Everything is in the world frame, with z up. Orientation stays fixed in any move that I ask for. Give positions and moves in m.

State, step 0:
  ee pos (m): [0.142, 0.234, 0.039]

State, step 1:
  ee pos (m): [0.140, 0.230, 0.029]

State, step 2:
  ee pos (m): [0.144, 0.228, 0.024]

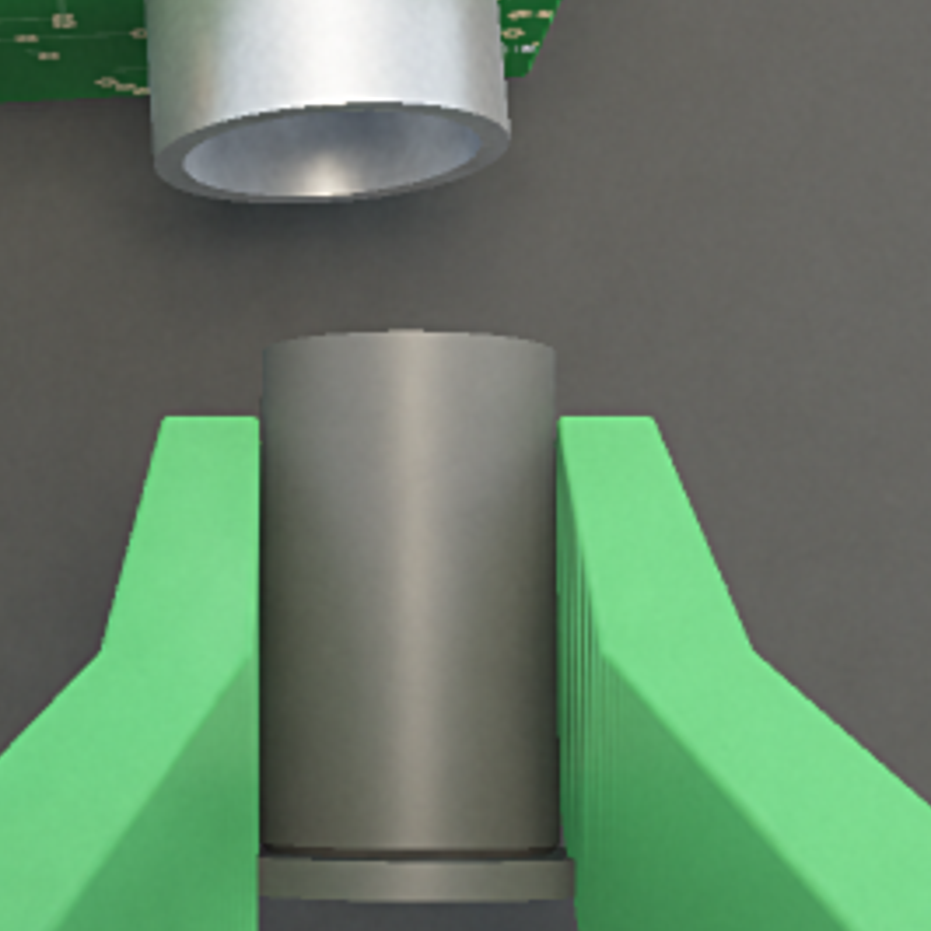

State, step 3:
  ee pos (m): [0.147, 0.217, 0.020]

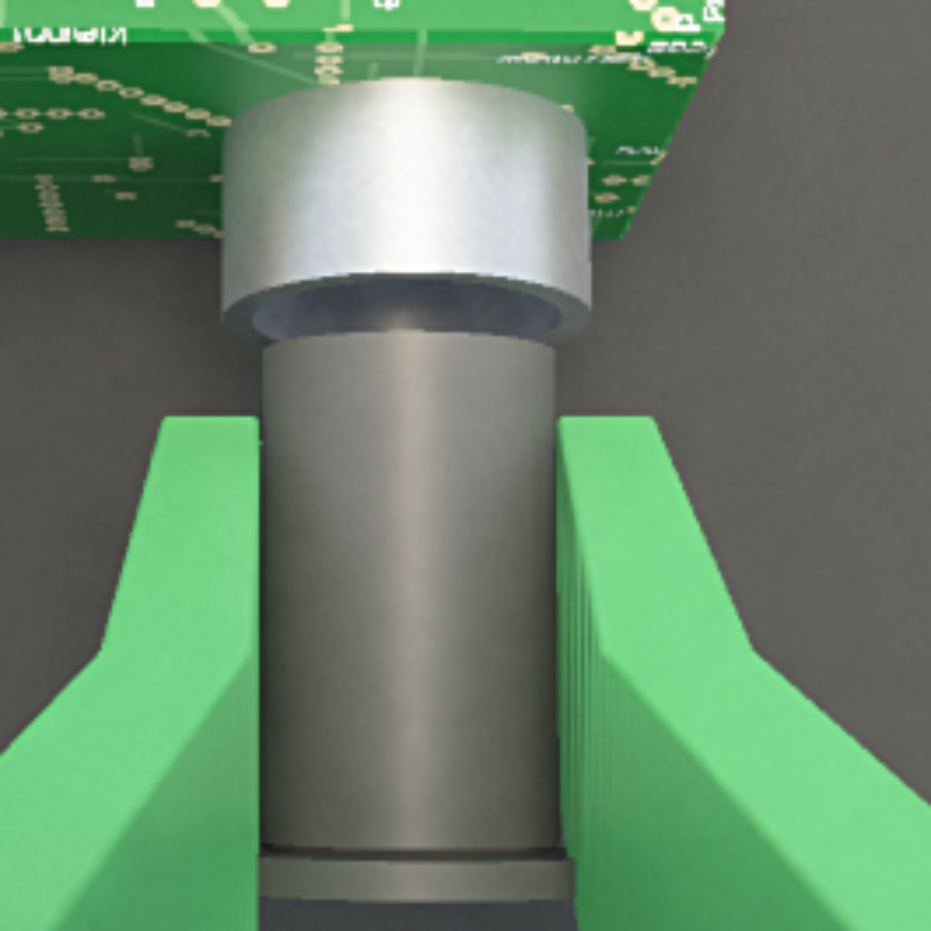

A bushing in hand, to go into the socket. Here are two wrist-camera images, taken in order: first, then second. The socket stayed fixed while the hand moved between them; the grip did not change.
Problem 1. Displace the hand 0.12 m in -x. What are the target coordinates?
[0.027, 0.217, 0.020]
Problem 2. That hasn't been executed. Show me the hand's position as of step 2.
[0.144, 0.228, 0.024]
